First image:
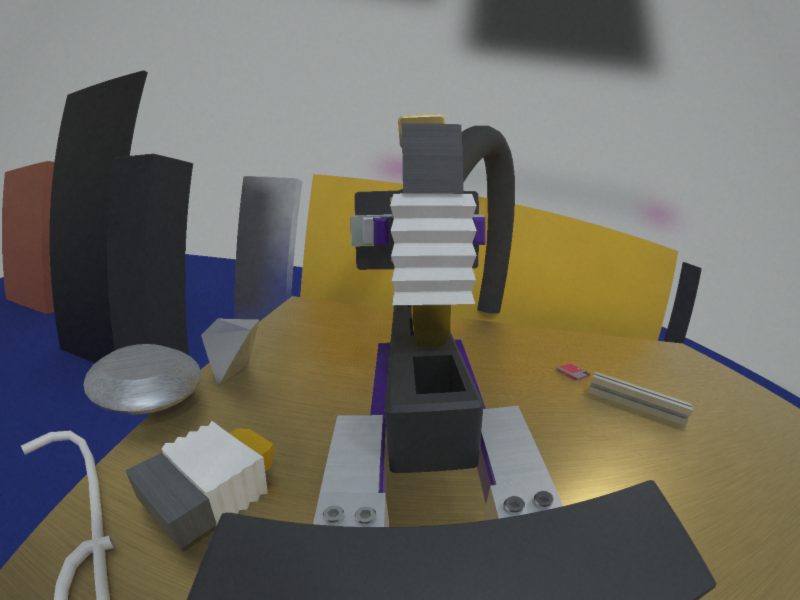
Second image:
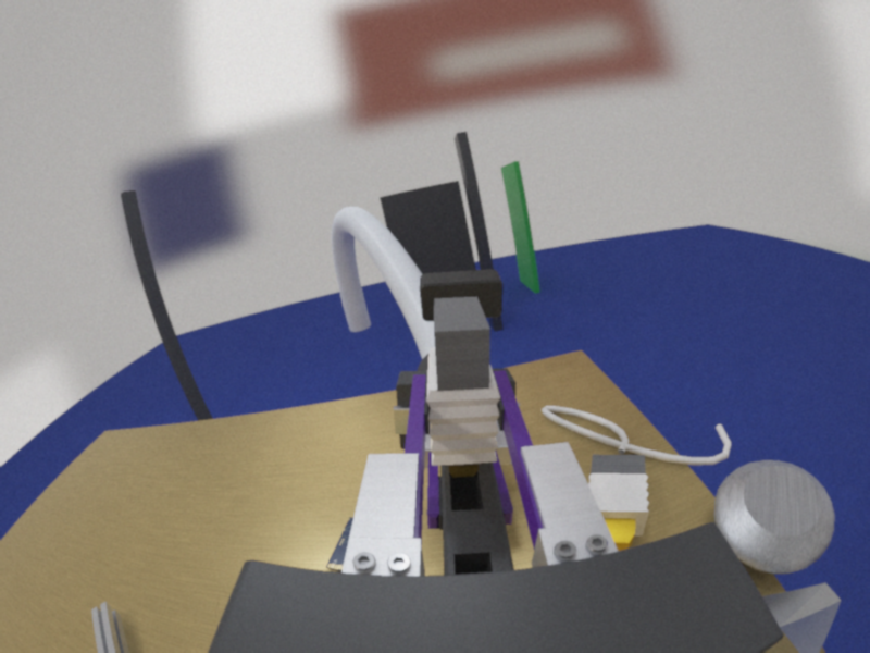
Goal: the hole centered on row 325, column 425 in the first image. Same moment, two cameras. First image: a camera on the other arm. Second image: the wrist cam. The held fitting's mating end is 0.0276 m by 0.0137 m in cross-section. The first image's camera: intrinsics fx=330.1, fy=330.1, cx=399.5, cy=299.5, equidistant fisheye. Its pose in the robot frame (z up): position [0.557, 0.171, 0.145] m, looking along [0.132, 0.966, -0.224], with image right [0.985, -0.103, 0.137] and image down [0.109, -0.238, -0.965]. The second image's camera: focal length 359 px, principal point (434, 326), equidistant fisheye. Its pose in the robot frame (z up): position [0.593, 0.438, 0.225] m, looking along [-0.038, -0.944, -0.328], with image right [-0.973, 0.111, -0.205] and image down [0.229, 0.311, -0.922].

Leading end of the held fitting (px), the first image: (429, 337)
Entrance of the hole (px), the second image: (465, 488)
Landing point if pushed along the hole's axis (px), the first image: (429, 338)
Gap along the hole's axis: 0 mm
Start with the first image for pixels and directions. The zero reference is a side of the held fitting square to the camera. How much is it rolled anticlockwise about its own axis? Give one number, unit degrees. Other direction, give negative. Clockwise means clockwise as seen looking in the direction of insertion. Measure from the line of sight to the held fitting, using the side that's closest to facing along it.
4
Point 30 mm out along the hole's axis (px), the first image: (423, 261)
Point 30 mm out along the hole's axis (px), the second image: (466, 439)
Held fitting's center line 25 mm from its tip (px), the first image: (429, 277)
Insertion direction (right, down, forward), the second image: [0.02, 0.94, 0.34]
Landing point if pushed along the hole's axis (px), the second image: (462, 463)
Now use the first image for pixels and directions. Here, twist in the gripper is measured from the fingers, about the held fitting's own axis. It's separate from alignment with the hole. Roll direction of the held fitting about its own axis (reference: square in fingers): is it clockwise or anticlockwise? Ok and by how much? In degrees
0 degrees
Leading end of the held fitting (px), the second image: (462, 462)
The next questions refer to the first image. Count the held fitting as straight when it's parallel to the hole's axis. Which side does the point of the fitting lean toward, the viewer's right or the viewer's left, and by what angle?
The viewer's left, 2°
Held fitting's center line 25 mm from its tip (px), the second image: (461, 423)
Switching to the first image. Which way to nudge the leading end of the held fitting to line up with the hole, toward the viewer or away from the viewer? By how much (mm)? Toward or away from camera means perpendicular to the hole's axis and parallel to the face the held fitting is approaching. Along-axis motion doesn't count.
18 mm away
